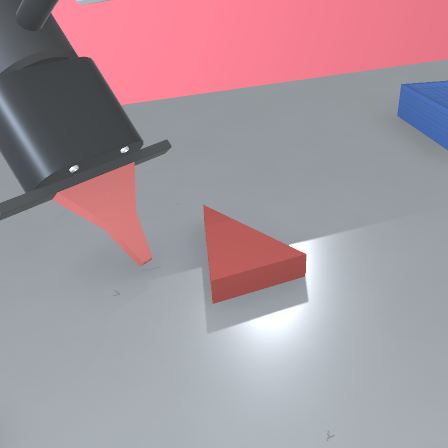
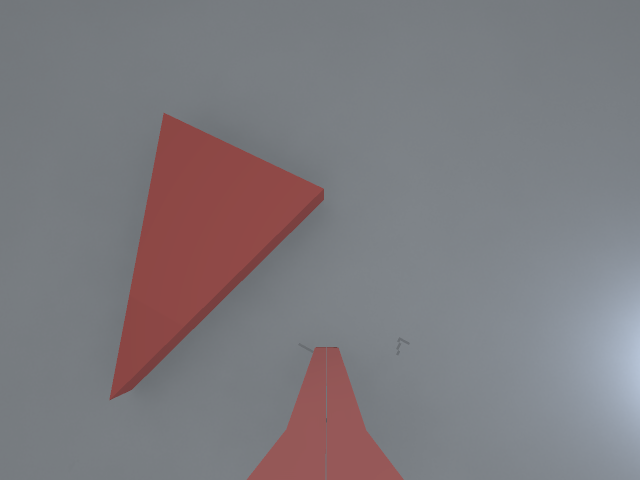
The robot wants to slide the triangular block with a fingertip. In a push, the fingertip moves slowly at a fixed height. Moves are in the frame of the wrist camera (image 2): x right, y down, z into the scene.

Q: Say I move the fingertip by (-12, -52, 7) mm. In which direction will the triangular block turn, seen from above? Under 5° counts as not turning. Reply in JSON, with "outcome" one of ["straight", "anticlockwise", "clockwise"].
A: {"outcome": "anticlockwise"}
